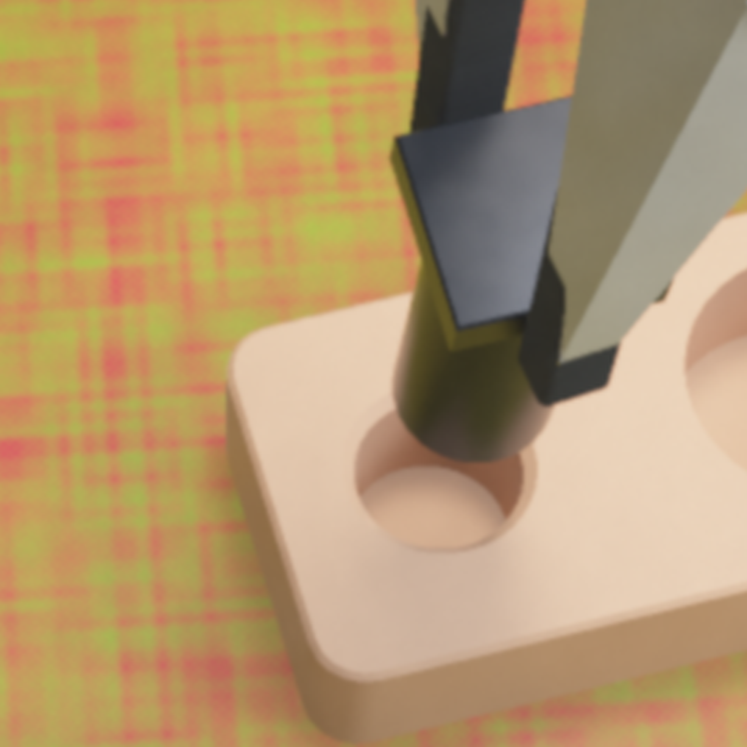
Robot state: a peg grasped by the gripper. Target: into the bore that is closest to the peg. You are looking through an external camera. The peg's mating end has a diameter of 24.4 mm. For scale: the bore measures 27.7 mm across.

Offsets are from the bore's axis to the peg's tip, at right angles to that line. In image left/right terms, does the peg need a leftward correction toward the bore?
Yes

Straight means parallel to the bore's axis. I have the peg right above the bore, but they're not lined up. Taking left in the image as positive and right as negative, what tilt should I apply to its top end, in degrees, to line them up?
3°

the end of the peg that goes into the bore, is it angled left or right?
left

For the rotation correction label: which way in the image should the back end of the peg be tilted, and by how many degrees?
Left, 3°

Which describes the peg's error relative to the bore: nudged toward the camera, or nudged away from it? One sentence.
It's nudged toward the camera.

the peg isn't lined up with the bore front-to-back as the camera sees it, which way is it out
forward, toward the camera

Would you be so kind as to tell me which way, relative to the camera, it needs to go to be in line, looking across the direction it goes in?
Away from the camera

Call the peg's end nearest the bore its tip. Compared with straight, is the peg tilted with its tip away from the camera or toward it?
It's tilted with its tip away from the camera.

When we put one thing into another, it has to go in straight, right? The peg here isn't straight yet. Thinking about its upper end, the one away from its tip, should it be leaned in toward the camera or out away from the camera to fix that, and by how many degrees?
Out away from the camera, 5 degrees.
